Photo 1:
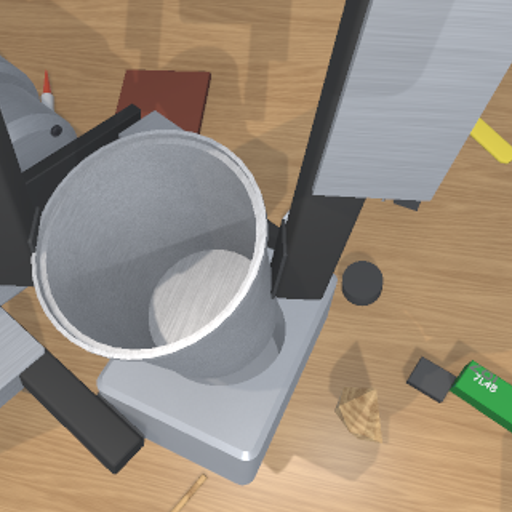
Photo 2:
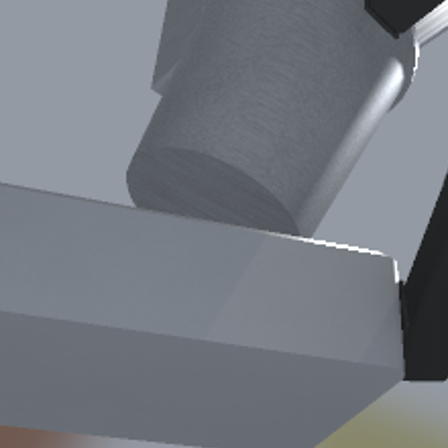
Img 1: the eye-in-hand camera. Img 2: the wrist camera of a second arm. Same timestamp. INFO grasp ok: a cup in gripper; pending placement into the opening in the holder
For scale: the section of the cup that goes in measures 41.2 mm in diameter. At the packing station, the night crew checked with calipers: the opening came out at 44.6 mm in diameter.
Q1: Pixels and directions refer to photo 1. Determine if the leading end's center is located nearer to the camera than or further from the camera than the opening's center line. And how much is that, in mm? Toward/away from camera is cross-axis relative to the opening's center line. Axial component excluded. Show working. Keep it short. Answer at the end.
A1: Photo 1: leading end at (210, 310), opening at (218, 325)
Photo 2: leading end at (212, 217), opening at (176, 285)
Let g be the gap along the axis, d the offset away from photo 1's camera, and s the offset to the right in photo 1
s ≈ -2.7 mm
In photo 1 it looks 4.3 mm out along the axis: 0.53 g + 0.85 d + 0.01 s = 4.3
In photo 2 it looks 15.1 mm out along the axis: 0.87 g + 0.28 d - 0.4 s = 15.1
Solving: g = 18.1 mm, d = -6.2 mm
Final answer: nearer, 6.2 mm
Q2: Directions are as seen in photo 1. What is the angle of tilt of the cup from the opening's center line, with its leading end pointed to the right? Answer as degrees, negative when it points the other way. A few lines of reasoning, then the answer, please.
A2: Leading end at (210, 310)
50 mm back along its center line: (154, 248)
If it were straight, that would be at (210, 193)
The difference has a component of 54.3 px to the left
At about 4.31 px/mm, that's 54.3 / 4.31 = 12.6 mm
Its back end leans asin(12.6 / 50) = 15° that way, so its leading end points to the right
Final answer: 15
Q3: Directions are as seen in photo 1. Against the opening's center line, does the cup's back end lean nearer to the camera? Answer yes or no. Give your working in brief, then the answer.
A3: Leading end at (210, 310)
50 mm back along its center line: (154, 248)
If it were straight, that would be at (210, 193)
The difference has a component of 45.0 px nearer to the camera
At about 3.2 px/mm, that's 45.0 / 3.2 = 14.1 mm
Its back end leans asin(14.1 / 50) = 16° that way, so its leading end points further from the camera
Final answer: yes
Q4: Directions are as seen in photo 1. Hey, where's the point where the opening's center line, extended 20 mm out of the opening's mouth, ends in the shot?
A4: (219, 290)
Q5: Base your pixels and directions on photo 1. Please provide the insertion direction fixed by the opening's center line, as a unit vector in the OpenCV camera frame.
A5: [0.00, 0.61, 0.79]
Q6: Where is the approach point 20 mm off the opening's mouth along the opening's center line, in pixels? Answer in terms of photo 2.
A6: (181, 203)
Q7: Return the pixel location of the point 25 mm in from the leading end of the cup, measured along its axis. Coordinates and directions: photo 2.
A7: (257, 133)
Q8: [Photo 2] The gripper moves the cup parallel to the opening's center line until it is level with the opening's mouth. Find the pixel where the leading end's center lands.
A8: (208, 291)
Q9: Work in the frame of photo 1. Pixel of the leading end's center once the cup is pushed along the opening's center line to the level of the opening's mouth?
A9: (210, 341)
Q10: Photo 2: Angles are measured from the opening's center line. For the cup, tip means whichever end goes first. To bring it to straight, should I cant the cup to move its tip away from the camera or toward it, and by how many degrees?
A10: Tip toward the camera, 2°
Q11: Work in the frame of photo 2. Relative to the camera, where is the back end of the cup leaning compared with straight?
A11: Toward the camera
